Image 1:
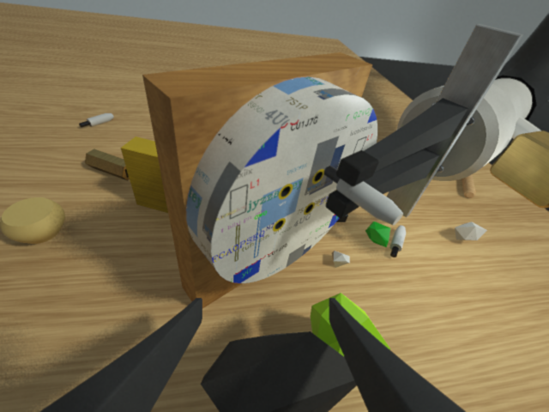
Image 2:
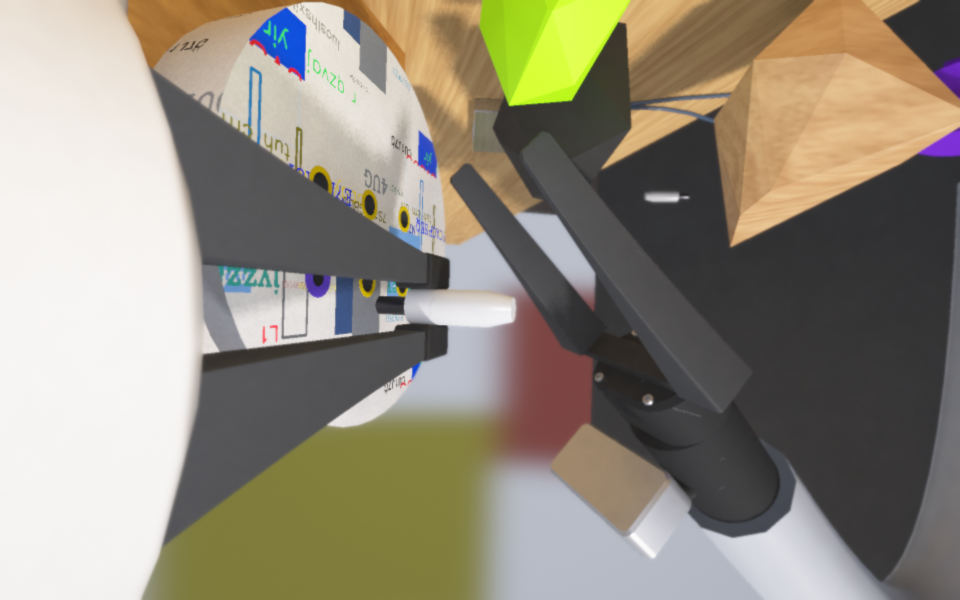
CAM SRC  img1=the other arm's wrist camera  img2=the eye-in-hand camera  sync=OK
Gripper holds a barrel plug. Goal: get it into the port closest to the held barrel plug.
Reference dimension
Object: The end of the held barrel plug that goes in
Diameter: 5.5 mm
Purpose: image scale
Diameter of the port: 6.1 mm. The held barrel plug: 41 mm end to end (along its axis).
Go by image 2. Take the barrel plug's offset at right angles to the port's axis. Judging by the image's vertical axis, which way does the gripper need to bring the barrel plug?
Up
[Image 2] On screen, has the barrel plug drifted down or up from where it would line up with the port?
Down
